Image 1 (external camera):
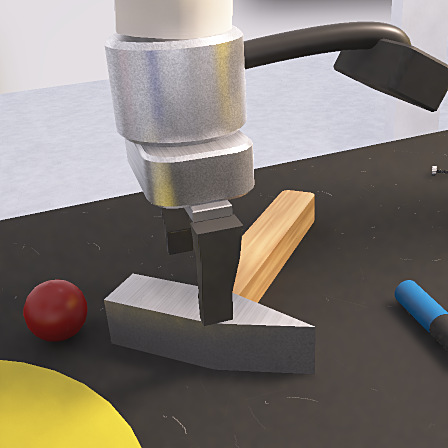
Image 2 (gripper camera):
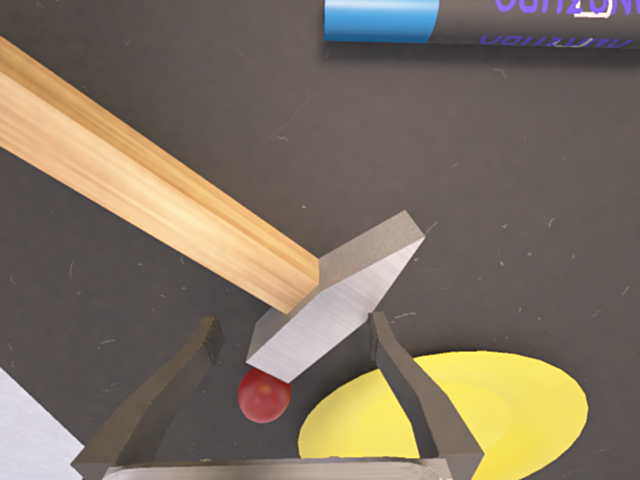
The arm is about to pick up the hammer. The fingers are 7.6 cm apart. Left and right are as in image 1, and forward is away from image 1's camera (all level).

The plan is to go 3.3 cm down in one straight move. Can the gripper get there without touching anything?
No
